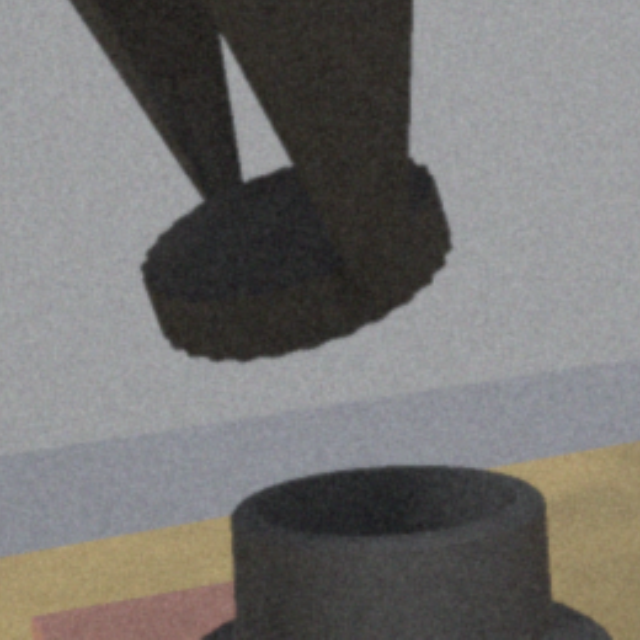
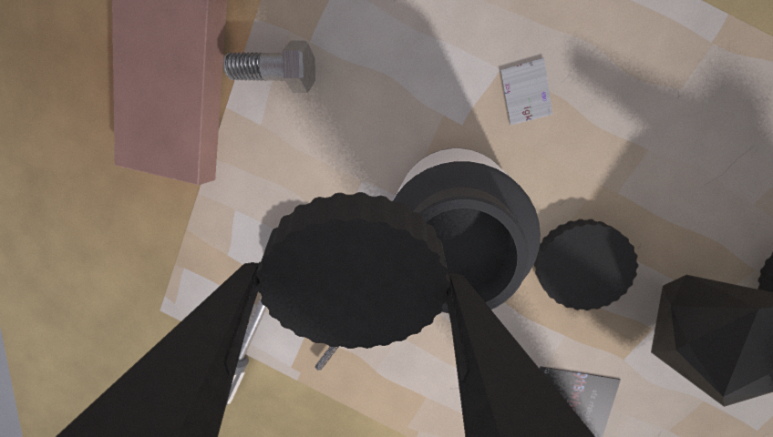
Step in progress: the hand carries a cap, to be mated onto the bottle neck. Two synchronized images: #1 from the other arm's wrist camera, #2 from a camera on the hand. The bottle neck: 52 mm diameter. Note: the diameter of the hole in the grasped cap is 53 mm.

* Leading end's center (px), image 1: (306, 278)
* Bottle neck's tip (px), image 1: (387, 500)
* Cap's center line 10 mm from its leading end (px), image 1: (290, 231)
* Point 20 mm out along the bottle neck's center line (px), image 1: (380, 377)
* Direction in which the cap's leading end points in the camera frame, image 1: [0.29, 0.92, 0.27]
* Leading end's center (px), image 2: (356, 265)
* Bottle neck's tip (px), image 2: (462, 259)
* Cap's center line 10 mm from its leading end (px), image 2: (354, 288)
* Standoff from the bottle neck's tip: 33.4 mm
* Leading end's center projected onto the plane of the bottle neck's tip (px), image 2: (373, 233)
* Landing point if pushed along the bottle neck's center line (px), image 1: (316, 457)
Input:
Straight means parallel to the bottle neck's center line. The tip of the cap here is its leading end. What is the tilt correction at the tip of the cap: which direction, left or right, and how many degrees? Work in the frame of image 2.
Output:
Right, 11.2°
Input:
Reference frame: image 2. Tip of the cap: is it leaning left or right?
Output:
Left.
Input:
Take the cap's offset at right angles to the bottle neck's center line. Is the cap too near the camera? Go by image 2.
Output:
Yes
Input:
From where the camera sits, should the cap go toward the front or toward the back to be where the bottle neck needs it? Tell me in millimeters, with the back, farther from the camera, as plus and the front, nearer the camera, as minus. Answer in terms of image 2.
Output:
+4.2 mm
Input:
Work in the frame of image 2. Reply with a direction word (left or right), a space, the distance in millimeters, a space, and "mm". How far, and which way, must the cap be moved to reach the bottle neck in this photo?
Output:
right 37.4 mm
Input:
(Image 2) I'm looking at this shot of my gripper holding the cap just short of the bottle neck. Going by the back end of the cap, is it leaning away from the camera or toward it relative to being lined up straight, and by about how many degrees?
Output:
Away from the camera, 21.1°
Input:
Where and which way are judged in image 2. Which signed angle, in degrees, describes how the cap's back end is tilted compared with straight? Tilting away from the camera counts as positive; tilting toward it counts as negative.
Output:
+21.1°
